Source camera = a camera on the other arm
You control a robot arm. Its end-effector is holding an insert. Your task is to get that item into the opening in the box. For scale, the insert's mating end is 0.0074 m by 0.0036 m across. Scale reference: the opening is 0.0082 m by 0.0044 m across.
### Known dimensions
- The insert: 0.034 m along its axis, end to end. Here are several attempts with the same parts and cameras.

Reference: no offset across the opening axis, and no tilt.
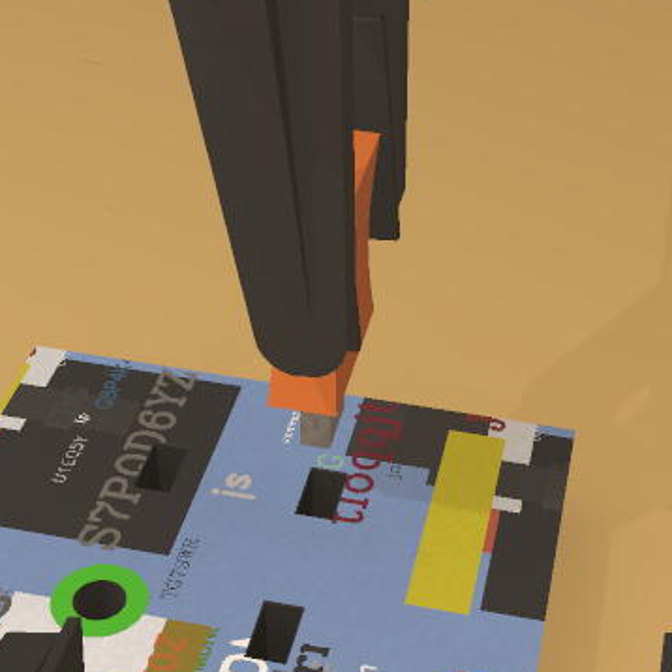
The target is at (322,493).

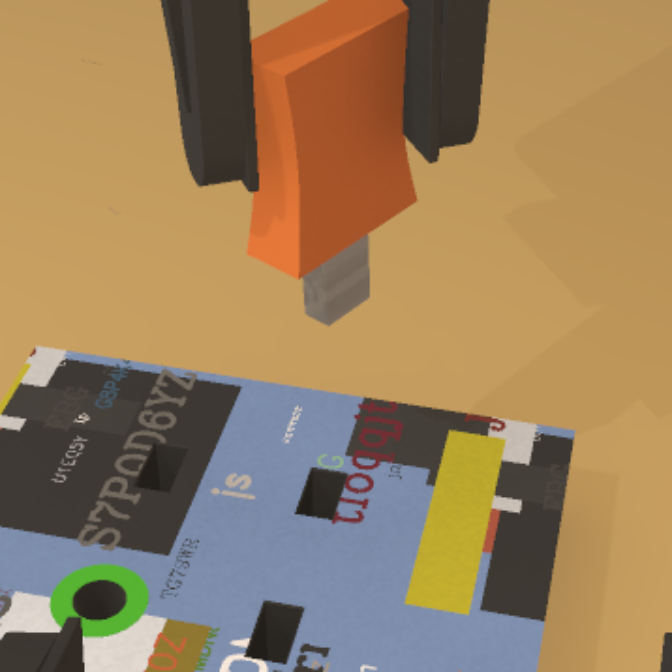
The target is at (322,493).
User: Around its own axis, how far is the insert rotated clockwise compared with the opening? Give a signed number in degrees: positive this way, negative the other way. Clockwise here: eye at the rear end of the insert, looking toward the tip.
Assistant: 28.8

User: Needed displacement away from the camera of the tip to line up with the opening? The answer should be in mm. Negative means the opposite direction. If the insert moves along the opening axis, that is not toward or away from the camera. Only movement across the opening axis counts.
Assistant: -7.7

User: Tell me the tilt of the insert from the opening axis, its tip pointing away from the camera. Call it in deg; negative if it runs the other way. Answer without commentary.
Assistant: -0.7

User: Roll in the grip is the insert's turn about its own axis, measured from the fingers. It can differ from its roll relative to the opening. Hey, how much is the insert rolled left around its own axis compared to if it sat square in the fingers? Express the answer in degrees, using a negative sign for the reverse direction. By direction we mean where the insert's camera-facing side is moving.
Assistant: -29.6

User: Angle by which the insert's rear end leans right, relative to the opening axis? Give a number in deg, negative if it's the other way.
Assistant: -3.0
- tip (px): (337,306)

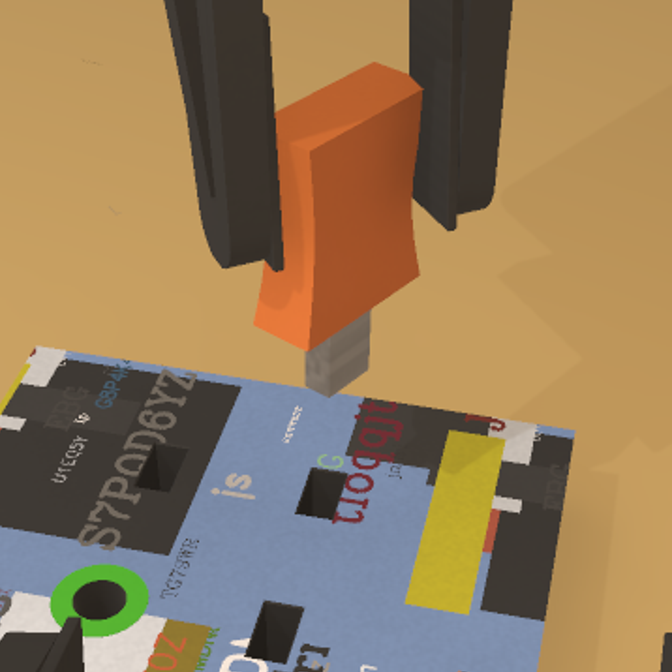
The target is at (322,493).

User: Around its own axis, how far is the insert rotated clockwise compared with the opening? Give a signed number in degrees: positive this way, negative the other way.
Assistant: 26.2

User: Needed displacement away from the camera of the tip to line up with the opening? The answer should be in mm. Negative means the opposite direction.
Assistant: -1.3

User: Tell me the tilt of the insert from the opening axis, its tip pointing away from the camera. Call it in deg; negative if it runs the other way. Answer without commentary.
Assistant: -3.0

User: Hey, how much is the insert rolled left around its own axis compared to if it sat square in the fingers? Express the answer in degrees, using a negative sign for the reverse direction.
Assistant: -27.6

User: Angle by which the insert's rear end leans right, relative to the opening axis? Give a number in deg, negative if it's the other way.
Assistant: 0.5
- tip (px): (337,378)

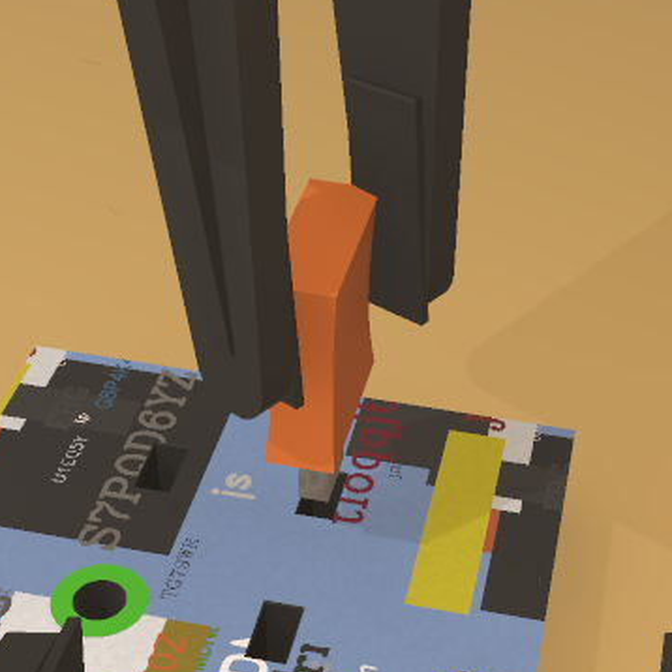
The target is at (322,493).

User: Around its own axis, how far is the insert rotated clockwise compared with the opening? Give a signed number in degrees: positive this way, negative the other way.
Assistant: 0.8

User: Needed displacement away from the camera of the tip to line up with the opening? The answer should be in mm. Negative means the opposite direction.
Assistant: 5.1

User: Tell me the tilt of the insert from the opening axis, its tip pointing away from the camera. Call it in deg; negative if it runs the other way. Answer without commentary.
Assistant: 0.0

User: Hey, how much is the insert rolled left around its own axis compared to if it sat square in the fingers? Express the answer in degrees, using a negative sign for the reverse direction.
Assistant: -29.6

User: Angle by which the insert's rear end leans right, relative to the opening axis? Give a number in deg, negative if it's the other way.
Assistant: 0.0
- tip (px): (321,479)

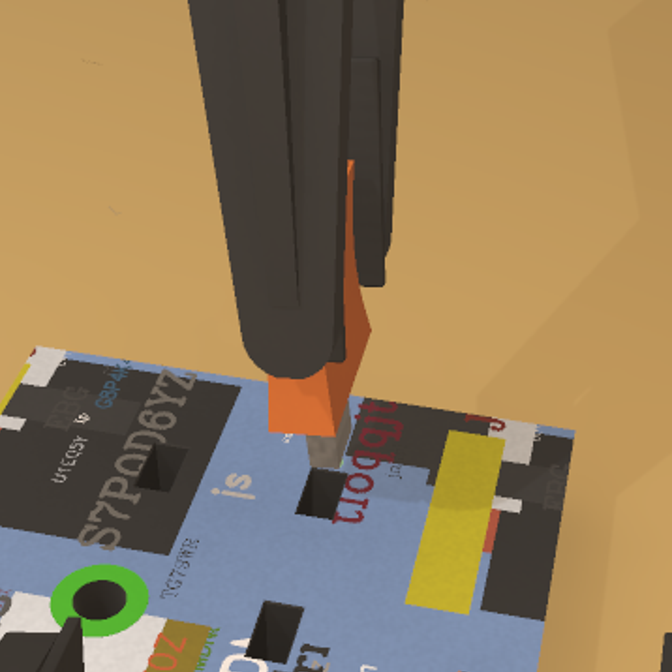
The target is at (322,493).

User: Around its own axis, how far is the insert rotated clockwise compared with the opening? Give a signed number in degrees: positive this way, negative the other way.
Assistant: 0.0

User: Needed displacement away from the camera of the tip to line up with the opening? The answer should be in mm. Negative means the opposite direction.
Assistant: -2.1

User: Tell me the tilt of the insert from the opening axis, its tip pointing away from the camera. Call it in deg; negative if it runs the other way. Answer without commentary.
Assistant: -1.2

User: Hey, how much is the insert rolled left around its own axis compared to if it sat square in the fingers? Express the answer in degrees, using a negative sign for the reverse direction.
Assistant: 1.6

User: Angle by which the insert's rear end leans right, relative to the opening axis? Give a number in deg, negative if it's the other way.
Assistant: -6.4
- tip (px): (331,449)

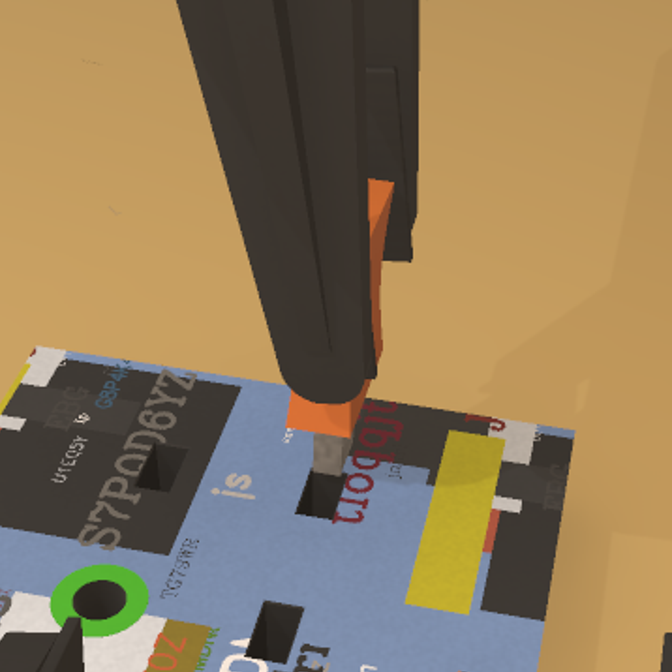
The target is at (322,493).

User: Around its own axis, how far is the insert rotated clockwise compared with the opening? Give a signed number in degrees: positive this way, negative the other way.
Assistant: 0.0

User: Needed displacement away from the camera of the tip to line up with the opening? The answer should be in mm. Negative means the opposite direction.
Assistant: -6.0

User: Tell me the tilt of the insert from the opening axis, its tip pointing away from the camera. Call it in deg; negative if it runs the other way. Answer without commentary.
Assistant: -5.6

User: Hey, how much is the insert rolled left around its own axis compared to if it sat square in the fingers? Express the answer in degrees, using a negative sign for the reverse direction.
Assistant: 0.0

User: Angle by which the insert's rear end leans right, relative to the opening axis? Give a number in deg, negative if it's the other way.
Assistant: 1.6
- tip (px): (333,457)

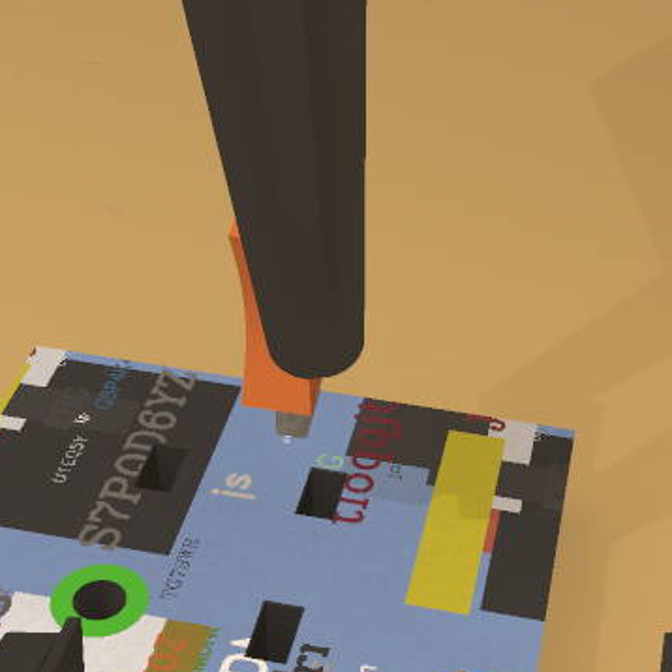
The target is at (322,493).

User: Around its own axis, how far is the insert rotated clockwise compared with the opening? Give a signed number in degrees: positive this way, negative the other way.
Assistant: -1.3

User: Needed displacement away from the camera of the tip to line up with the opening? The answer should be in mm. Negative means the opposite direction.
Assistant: -0.6

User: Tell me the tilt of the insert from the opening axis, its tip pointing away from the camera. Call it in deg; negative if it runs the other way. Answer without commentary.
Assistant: 5.2

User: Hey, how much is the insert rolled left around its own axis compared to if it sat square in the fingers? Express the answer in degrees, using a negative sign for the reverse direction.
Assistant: 15.8

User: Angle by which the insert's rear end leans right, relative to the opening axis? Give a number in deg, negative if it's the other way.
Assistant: -0.8
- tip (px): (298,415)

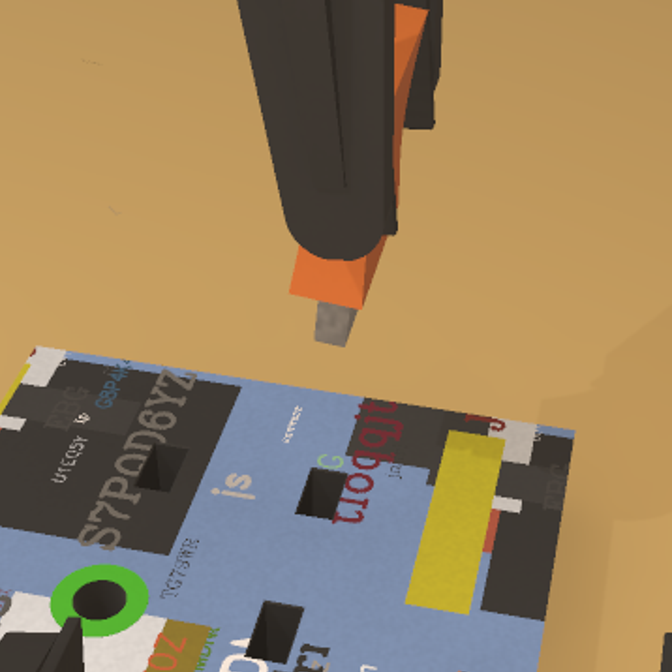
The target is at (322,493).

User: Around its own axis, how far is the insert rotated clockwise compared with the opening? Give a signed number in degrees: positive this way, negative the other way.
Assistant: 0.0

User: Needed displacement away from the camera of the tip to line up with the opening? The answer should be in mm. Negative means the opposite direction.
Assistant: -1.8

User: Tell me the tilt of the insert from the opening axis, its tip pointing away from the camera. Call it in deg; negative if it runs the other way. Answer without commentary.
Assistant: 2.3

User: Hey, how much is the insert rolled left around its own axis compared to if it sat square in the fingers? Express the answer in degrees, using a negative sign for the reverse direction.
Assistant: -0.1

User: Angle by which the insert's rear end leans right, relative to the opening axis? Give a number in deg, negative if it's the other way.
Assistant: 4.8
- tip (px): (336,325)
